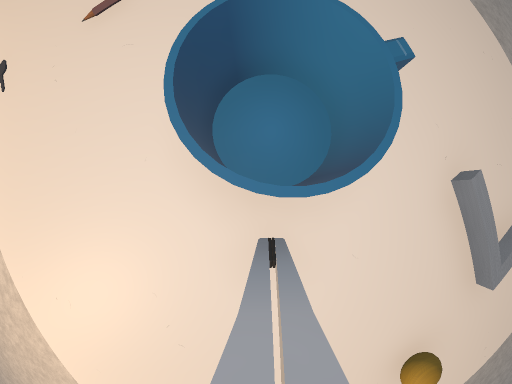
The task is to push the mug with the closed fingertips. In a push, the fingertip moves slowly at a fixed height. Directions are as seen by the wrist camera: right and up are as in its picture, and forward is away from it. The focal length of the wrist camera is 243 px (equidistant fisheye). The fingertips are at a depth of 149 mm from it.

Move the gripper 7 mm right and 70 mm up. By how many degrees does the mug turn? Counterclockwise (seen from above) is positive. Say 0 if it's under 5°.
0
